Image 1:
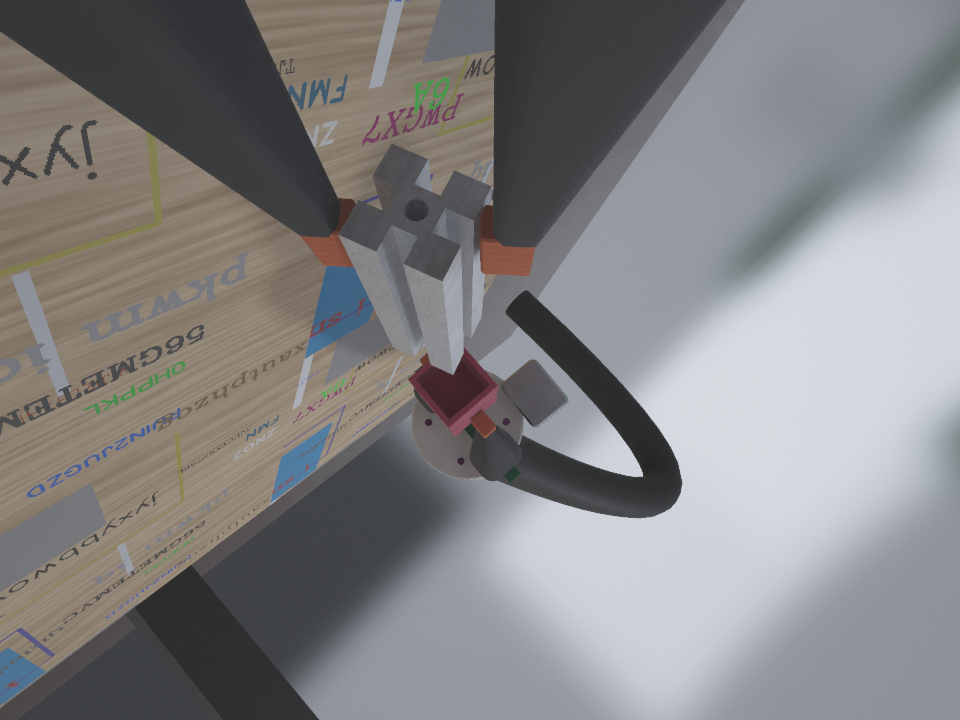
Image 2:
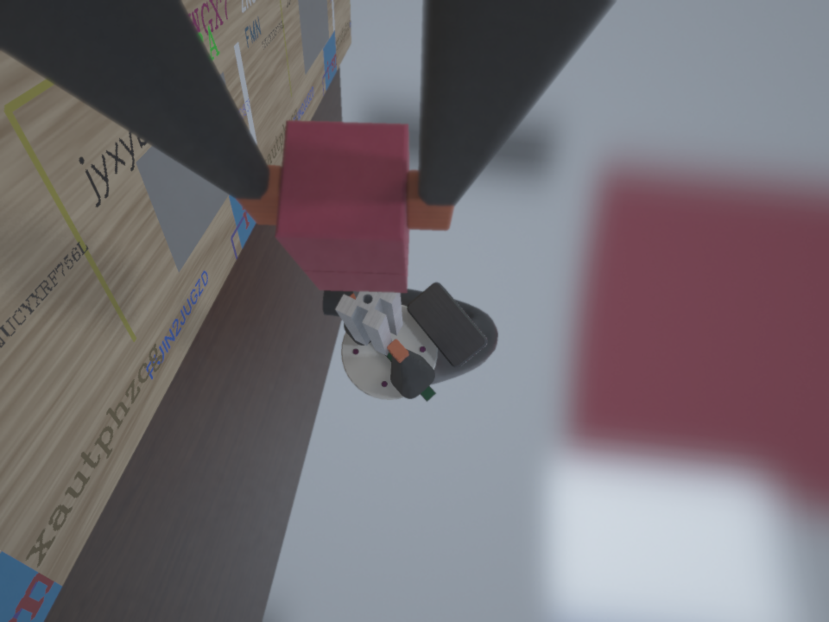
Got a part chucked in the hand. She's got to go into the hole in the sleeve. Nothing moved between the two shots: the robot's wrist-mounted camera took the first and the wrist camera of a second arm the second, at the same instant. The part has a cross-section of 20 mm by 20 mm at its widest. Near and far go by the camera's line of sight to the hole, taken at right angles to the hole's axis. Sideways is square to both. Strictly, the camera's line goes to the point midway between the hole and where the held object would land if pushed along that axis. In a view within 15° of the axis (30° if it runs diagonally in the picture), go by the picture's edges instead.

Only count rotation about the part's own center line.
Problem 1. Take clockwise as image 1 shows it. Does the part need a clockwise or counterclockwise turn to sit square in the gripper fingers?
counterclockwise
